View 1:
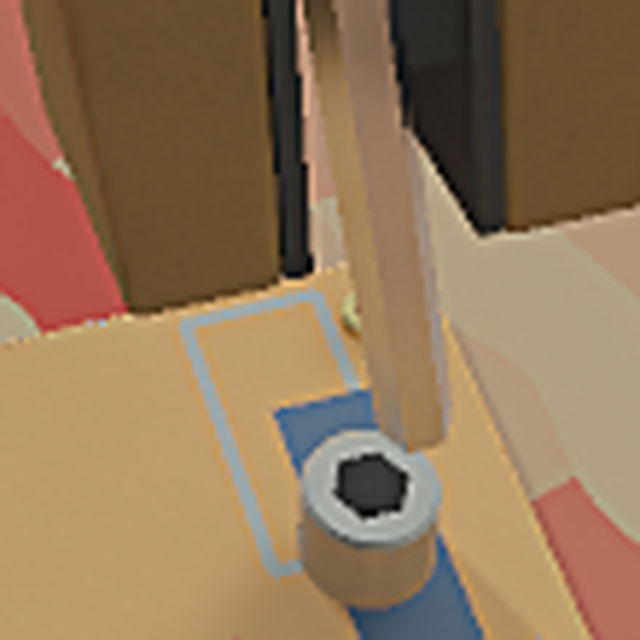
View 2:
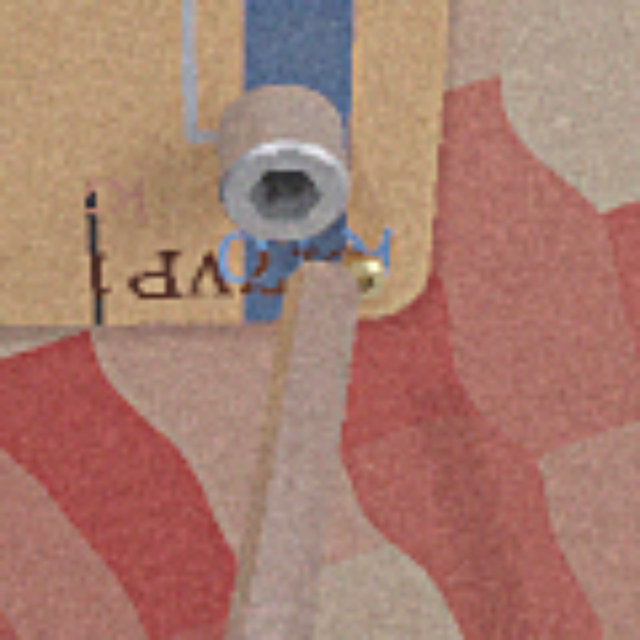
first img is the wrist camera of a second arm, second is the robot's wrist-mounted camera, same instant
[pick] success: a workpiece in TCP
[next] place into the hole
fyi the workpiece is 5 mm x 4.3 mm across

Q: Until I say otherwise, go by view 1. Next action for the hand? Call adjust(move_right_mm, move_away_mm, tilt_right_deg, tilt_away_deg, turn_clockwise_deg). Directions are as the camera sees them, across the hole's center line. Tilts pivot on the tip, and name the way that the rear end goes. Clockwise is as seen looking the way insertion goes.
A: adjust(-2.5, 0.1, 6, 12, 0)
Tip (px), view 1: (415, 420)
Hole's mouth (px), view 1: (370, 485)
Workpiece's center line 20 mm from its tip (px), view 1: (392, 273)
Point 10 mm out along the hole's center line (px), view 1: (376, 391)
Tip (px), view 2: (324, 279)
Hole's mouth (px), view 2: (284, 196)
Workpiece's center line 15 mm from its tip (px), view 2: (296, 464)
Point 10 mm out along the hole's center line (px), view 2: (291, 294)
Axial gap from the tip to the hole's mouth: 8 mm
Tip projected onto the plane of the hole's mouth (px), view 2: (317, 207)
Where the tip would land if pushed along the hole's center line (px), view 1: (410, 490)
